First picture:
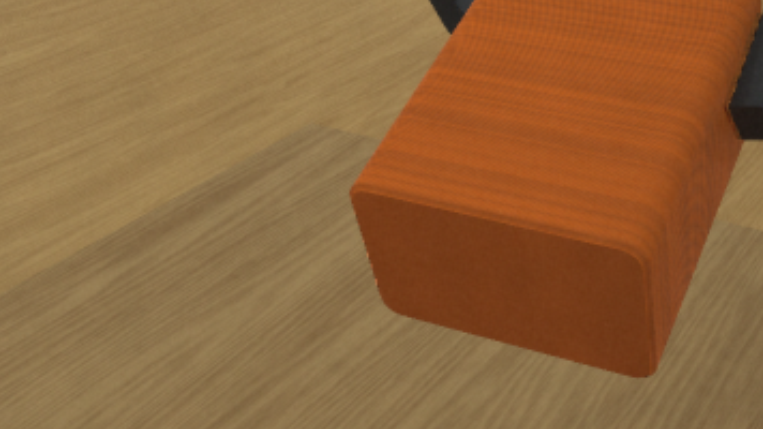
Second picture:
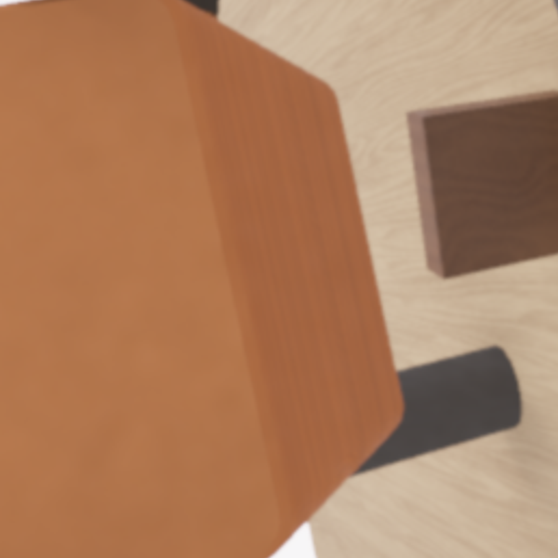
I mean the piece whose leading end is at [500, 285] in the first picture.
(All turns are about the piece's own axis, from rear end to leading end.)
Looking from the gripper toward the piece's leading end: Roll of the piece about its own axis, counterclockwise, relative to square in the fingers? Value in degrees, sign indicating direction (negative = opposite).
15
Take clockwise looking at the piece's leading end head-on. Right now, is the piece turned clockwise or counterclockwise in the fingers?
clockwise
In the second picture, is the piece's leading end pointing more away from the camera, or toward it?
away
